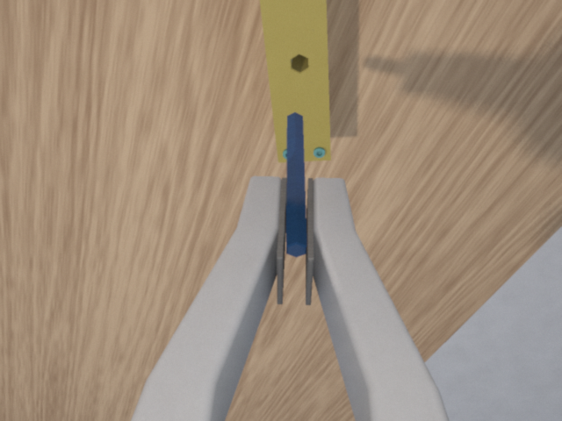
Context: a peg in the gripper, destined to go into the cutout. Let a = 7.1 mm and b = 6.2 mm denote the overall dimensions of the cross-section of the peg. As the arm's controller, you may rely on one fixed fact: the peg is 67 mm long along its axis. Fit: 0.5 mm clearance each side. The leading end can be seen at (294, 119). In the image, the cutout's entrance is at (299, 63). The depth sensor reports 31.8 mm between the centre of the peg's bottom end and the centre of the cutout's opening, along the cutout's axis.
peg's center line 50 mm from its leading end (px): (296, 210)
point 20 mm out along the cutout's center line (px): (299, 86)
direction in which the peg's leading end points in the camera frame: [0.01, -0.71, 0.70]
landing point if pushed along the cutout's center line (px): (296, 79)
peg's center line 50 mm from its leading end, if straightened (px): (291, 203)
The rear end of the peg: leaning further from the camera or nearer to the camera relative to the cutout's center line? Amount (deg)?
further, 3°
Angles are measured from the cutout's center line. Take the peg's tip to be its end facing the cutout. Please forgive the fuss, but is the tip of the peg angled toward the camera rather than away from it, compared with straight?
Yes
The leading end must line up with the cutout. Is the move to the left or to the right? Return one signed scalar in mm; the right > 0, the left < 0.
1.2
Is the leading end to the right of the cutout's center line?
no
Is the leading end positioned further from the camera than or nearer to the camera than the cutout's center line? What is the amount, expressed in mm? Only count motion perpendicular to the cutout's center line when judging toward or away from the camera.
further, 7.5 mm
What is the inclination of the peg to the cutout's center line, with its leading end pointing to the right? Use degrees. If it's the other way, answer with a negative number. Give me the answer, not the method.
-2
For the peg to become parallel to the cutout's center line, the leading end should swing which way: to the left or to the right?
right
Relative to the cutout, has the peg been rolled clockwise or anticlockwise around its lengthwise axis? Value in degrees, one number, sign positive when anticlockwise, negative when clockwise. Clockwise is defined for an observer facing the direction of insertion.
-5
